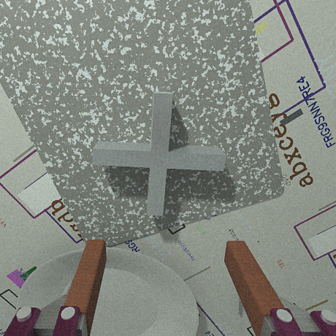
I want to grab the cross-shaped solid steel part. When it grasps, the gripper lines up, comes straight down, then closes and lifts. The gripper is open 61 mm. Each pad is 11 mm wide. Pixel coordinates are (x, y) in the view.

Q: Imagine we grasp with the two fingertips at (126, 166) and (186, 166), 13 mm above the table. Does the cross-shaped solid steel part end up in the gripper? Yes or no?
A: No
